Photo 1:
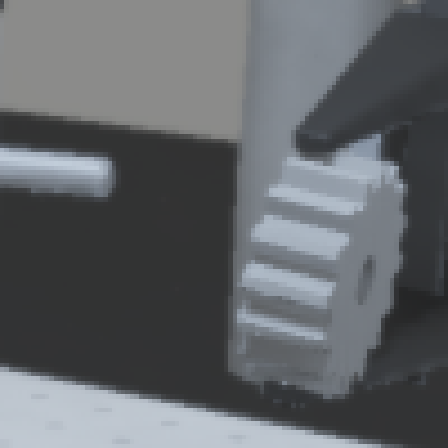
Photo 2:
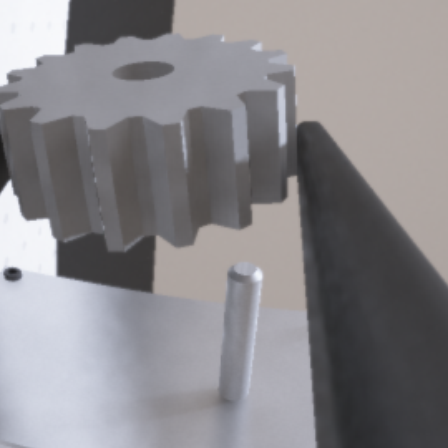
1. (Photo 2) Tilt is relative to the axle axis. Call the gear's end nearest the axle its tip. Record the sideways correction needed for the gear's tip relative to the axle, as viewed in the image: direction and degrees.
Left, 8°

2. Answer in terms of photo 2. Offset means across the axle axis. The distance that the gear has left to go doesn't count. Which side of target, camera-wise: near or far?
Near.

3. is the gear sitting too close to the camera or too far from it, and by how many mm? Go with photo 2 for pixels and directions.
too close to the camera, 18 mm

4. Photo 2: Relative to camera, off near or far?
Near

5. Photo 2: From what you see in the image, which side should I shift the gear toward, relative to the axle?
The right

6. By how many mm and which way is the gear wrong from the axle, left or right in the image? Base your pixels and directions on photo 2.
20 mm left

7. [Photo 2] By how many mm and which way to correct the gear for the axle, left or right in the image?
20 mm right
